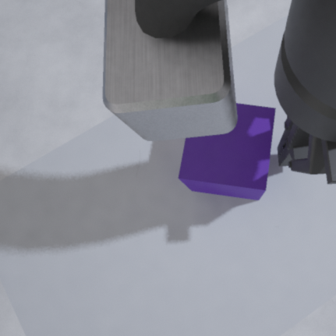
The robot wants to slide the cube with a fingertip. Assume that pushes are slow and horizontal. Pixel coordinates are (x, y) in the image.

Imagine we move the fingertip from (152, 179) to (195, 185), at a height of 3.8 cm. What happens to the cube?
It slides, and turns counterclockwise by about 15° (seen from above).
